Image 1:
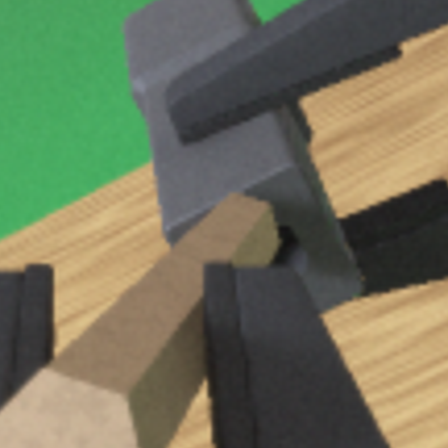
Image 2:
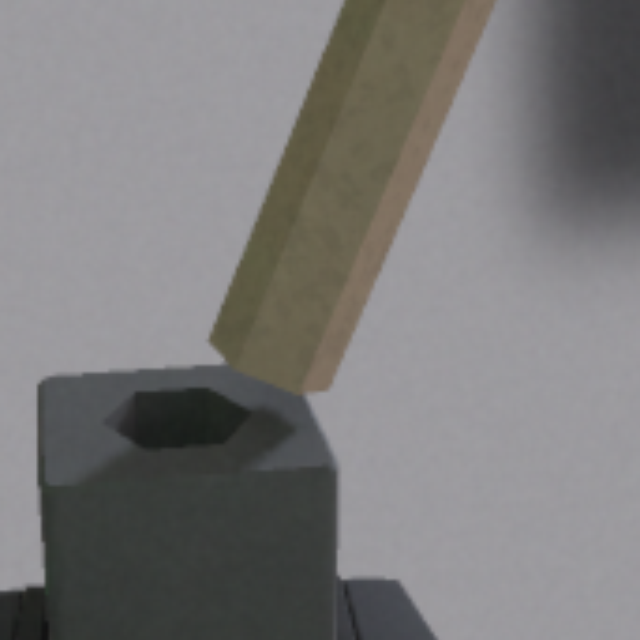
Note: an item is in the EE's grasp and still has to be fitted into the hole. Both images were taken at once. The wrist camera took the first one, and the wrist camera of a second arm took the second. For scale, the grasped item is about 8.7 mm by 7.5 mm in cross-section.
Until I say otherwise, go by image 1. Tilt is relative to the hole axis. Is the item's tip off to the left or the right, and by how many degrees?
The right, 7°
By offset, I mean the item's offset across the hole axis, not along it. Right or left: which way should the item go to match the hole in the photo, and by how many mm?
Right, 1.6 mm
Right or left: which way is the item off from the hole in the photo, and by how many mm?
Left, 1.6 mm
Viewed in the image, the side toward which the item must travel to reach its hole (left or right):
Right
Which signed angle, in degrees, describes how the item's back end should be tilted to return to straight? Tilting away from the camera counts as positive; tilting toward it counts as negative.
+22°
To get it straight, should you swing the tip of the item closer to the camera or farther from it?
closer
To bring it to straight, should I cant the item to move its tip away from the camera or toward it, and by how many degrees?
Tip toward the camera, 22°
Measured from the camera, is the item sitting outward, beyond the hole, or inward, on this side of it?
Inward
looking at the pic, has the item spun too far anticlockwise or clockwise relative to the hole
clockwise
